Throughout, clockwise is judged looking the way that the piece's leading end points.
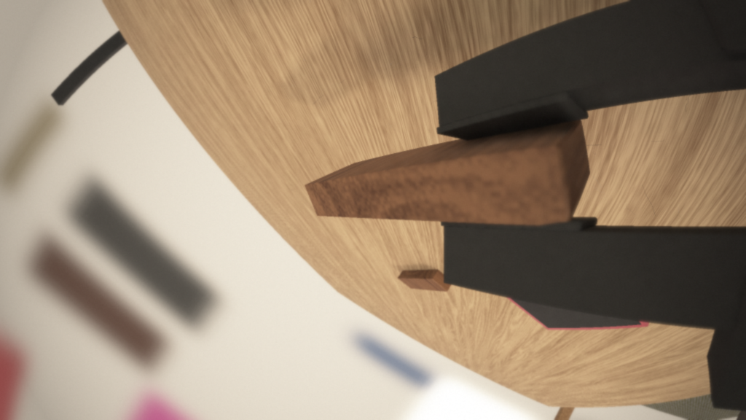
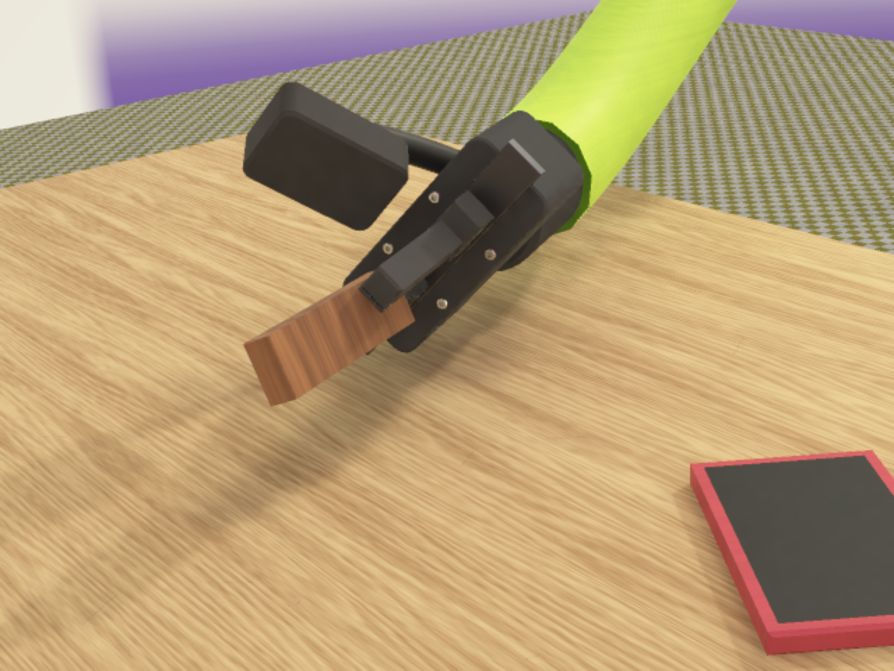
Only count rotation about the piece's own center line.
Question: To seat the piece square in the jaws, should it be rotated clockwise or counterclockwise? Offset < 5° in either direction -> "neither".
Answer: clockwise
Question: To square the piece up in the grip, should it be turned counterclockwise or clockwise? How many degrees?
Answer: 23° clockwise
